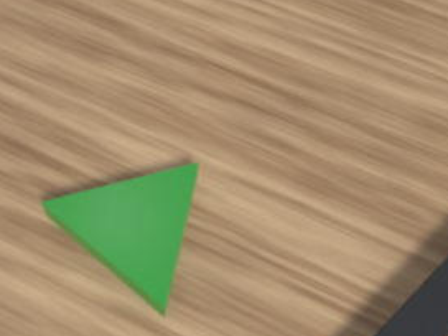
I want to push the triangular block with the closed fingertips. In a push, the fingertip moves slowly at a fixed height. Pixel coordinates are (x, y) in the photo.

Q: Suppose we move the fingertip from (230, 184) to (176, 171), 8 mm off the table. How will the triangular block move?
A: It slides, and turns counterclockwise by about 20° (seen from above).
